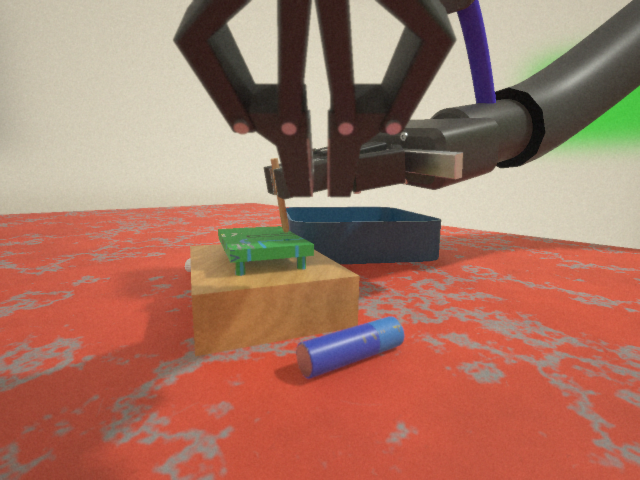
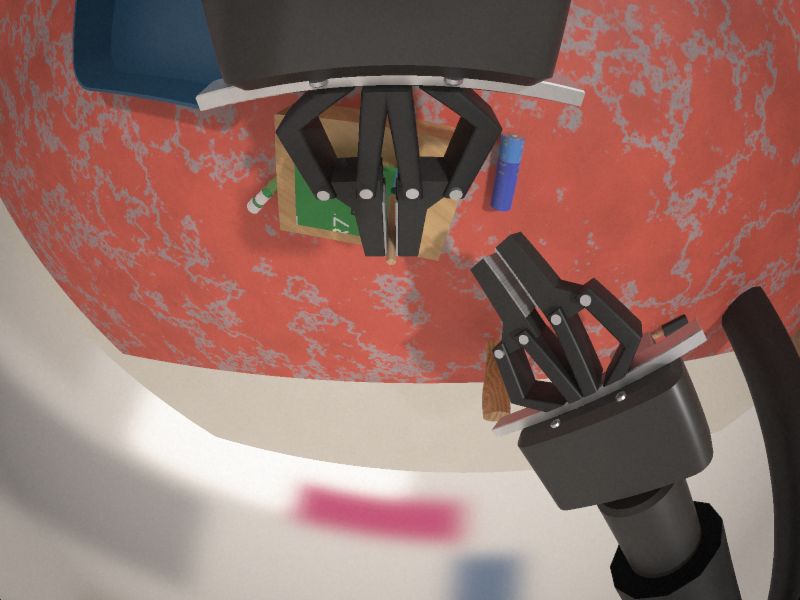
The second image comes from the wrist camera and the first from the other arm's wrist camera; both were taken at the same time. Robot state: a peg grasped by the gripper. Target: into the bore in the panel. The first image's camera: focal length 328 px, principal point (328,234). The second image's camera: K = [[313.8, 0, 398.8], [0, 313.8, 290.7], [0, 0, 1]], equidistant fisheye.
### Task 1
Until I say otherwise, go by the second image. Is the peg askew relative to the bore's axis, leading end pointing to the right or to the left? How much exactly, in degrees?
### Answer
9° left
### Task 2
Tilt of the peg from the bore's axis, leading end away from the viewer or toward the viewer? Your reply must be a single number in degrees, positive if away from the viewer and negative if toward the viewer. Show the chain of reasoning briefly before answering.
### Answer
If it were straight, the peg would be seen about 30° from end-on
It's seen about 41° from end-on
Its tail end leans 41 - 30 = 11° away from the viewer, so its leading end points toward the viewer
So: -11
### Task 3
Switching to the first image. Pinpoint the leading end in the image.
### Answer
(286,231)
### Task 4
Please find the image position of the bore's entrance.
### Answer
(287,239)
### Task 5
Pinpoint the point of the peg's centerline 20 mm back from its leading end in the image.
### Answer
(280,199)
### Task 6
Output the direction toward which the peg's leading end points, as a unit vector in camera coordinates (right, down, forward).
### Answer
[0.11, 0.92, 0.37]
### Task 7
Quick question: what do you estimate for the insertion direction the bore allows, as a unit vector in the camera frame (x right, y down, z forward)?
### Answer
[-0.01, 0.99, 0.17]
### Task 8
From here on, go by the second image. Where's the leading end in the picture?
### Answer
(392,195)
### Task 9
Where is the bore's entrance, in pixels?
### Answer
(394,190)
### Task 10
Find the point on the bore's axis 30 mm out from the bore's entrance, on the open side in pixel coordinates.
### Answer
(386,221)
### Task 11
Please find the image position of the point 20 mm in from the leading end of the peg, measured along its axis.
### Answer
(392,223)
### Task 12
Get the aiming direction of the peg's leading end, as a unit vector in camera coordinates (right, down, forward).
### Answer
[0.00, -0.85, 0.52]
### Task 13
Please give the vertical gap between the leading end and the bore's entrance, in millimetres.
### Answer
4.8
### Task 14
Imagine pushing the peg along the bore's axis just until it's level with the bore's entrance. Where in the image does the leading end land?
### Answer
(393,191)
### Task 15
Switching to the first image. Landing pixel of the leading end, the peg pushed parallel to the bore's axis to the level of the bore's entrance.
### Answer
(286,239)
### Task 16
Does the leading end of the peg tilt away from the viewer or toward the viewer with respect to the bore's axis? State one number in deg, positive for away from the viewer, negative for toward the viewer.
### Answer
11
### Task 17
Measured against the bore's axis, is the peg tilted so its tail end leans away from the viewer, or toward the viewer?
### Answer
Toward
